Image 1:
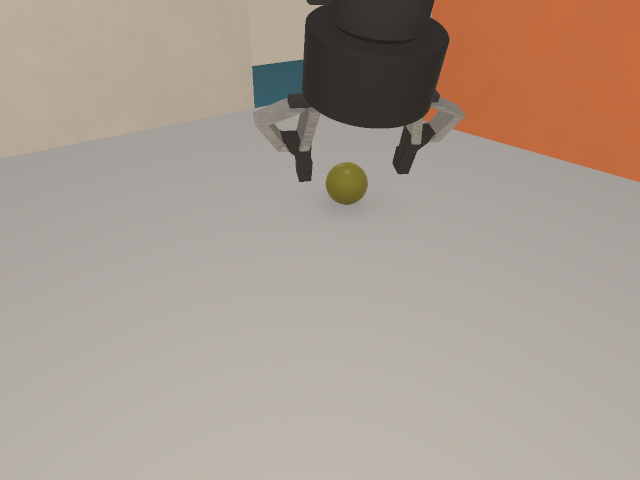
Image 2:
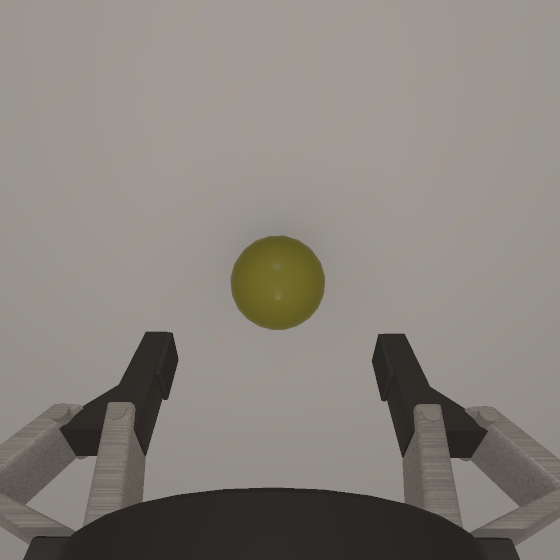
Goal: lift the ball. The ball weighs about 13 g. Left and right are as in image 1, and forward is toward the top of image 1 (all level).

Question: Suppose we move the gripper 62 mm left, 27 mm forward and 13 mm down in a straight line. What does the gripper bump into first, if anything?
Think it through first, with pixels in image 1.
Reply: Path of the gripper's tip: (353, 172) to (275, 172)
Height above the table: 34 mm to 21 mm
After 27 mm, a finger hits the ball at (363, 170).
Answer: The ball
